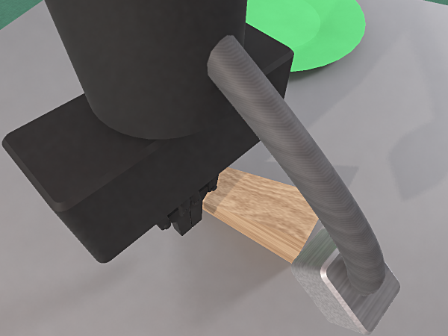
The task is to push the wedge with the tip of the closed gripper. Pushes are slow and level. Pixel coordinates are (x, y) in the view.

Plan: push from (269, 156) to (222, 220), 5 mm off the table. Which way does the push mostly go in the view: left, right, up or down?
down

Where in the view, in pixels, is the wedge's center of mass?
(262, 209)

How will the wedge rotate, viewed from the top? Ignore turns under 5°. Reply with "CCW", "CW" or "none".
CCW
